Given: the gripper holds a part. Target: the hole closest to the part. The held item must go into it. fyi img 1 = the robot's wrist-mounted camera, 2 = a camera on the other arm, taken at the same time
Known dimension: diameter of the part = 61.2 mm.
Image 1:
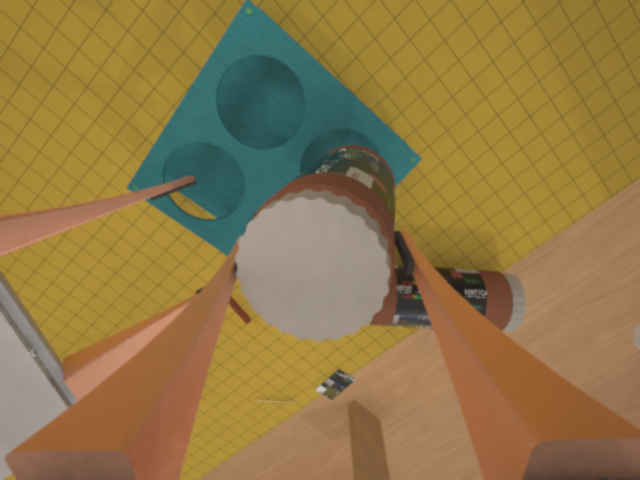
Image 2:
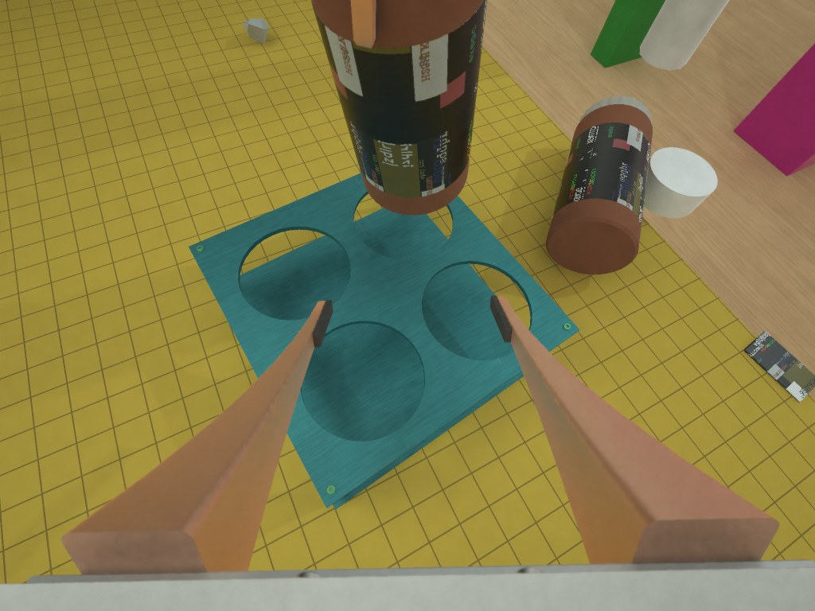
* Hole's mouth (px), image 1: [341, 170]
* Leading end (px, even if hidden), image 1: [351, 188]
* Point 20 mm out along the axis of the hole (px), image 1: [342, 178]
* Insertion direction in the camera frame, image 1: [0.00, -0.44, 0.90]
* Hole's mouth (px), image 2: [403, 217]
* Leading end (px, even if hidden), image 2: [415, 171]
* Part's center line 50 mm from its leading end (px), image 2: [409, 103]
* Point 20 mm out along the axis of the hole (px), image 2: [405, 196]
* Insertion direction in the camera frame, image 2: [-0.07, 0.46, 0.89]
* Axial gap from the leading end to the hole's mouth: 36.5 mm
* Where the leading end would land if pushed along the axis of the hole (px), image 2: [410, 212]
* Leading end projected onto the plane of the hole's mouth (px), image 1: [348, 174]

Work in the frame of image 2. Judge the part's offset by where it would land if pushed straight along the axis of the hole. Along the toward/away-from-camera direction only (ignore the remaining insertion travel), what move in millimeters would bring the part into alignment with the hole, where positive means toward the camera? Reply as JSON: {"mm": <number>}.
{"mm": 5.0}

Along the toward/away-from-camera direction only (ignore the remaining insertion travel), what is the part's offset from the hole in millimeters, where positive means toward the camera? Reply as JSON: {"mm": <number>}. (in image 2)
{"mm": -5.0}

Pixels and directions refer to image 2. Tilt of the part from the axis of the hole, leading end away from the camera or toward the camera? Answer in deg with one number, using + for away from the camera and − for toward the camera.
10

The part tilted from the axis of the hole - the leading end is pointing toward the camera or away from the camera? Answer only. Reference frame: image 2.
Away

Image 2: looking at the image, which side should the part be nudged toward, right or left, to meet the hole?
left

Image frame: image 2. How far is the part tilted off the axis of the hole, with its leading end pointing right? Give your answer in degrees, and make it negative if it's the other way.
7

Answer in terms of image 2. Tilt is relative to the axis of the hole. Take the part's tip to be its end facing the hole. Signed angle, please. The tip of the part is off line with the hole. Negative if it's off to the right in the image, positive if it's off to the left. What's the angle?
-7°
